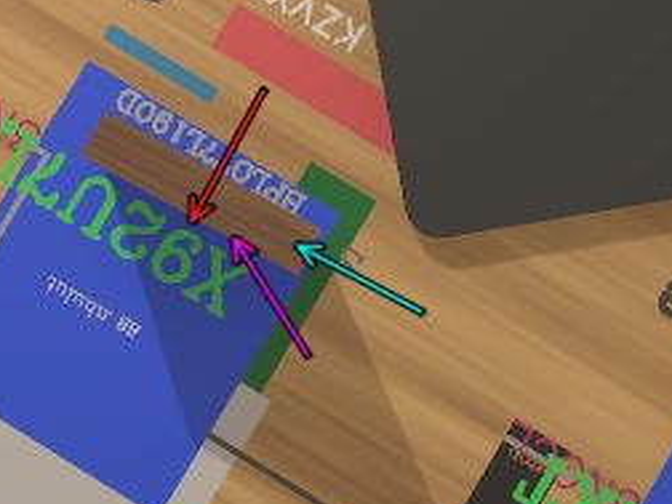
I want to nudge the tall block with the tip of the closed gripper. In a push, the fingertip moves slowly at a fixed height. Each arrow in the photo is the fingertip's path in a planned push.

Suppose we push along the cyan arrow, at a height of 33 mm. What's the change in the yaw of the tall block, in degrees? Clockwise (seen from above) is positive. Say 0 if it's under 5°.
0

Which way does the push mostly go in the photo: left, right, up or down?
left

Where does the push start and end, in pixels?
From (421, 312) to (298, 246)
